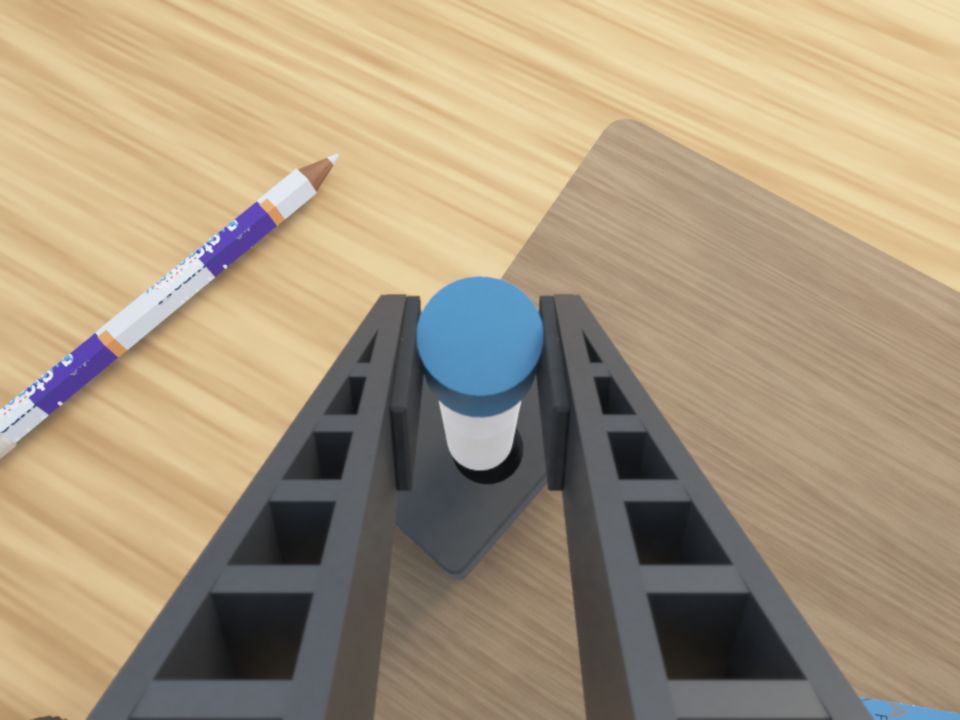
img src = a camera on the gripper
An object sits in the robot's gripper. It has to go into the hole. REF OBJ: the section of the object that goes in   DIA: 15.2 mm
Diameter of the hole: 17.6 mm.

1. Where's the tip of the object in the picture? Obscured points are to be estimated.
(479, 438)

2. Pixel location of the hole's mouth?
(487, 448)

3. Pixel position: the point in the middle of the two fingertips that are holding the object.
(480, 333)

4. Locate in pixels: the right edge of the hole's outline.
(523, 448)

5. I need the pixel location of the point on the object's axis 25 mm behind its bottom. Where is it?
(479, 412)

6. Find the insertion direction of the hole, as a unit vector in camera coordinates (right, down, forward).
[0.00, 0.31, 0.95]

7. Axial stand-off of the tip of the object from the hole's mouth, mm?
Unclear from nearly end-on: roughly 0 to 16 mm. A look from the side would help.

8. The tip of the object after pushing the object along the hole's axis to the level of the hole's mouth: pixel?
(479, 446)

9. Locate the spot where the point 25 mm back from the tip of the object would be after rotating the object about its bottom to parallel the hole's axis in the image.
(479, 412)

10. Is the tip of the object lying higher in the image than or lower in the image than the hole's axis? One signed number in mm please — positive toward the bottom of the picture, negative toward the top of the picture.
-0.6

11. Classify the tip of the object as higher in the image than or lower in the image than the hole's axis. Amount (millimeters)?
0.6 mm higher

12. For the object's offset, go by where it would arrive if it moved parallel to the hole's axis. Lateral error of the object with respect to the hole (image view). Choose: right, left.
Left

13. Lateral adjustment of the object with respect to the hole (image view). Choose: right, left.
Right
